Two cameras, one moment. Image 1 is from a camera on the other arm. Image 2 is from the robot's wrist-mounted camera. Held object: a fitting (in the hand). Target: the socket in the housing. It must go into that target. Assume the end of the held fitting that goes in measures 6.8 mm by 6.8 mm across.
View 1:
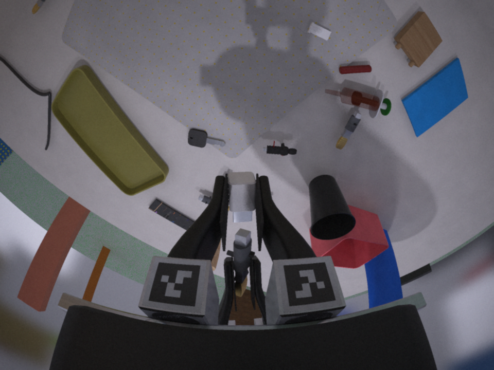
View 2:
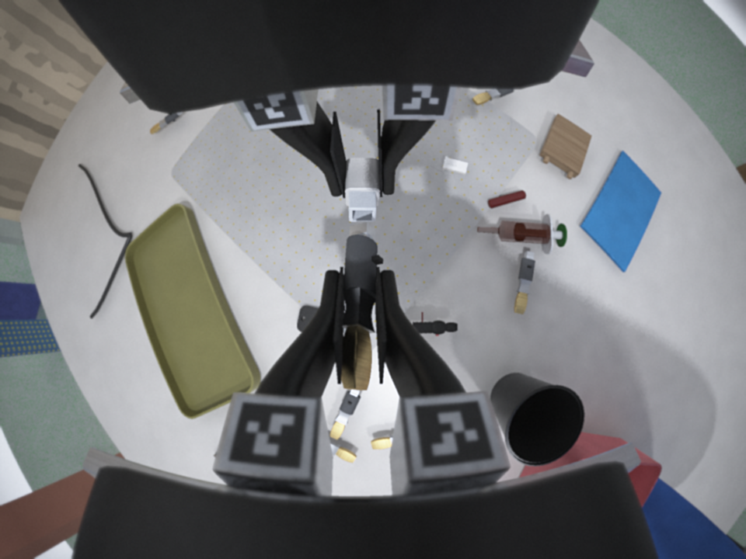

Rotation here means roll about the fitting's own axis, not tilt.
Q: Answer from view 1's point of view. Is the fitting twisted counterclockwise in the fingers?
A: No

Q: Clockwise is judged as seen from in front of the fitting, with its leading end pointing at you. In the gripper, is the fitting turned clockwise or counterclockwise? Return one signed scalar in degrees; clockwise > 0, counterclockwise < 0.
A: 29

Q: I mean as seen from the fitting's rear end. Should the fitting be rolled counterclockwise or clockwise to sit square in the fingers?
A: Clockwise

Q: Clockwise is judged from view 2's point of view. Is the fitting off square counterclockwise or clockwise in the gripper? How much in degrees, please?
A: 29° counterclockwise

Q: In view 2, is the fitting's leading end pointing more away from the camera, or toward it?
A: Away
